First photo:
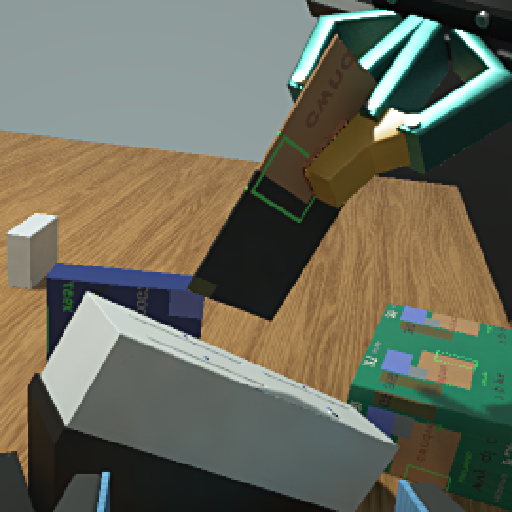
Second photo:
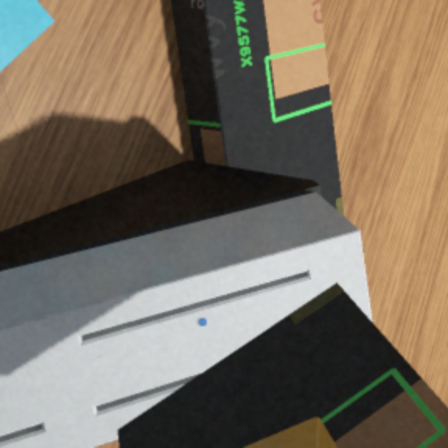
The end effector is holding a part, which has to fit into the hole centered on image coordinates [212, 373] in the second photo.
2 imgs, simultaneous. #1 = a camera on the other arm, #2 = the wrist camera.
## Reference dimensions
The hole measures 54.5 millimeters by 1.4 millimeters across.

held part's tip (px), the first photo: [232, 306]
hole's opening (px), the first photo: [189, 341]
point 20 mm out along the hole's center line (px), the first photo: [217, 295]
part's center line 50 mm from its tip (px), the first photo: [310, 177]
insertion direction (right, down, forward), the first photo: [-0.49, 0.85, 0.21]
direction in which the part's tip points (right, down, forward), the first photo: [-0.49, 0.85, 0.21]
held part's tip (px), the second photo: [232, 354]
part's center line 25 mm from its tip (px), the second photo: [260, 419]
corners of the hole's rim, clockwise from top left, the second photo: [99, 406], [314, 338], [314, 344], [101, 412]
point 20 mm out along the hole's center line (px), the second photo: [229, 420]
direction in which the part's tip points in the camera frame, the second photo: [-0.33, -0.12, 0.94]
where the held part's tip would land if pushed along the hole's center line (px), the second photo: [214, 312]
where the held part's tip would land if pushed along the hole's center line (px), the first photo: [201, 357]
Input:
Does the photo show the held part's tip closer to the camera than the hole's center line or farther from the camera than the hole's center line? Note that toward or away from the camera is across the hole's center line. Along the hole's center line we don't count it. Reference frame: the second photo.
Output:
closer
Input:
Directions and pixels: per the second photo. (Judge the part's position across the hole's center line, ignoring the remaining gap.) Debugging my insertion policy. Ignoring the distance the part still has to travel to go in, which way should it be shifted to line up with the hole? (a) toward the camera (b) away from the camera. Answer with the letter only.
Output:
b
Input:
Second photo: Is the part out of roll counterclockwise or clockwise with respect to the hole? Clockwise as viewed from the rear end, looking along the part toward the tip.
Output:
counterclockwise
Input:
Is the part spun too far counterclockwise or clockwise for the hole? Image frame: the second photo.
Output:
Counterclockwise
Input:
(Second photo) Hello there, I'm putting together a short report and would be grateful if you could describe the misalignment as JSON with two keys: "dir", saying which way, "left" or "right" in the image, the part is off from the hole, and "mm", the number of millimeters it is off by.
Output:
{"dir": "right", "mm": 5.7}
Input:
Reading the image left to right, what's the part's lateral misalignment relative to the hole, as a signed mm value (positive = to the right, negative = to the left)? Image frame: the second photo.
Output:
+5.7 mm
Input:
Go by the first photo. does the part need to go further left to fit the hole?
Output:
yes
